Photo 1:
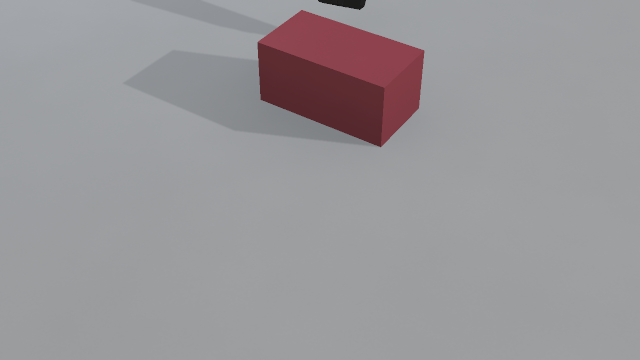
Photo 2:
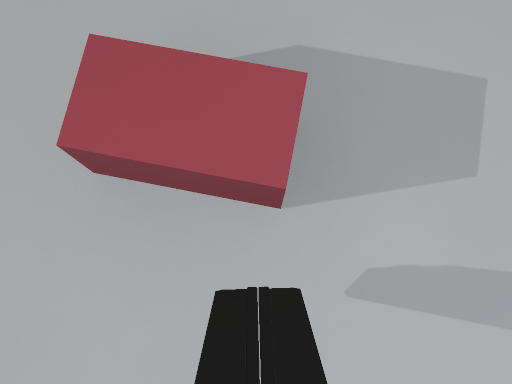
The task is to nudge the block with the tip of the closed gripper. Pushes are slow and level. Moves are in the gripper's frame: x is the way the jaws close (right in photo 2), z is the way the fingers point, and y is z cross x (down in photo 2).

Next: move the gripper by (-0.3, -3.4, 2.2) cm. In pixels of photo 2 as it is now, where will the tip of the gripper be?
(243, 130)

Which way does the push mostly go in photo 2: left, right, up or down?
up

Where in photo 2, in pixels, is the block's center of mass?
(191, 127)

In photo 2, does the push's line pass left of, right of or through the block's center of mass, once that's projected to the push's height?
Right of it

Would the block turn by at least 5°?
Yes.

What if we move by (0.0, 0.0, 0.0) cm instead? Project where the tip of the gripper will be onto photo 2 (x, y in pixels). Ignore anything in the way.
(257, 299)
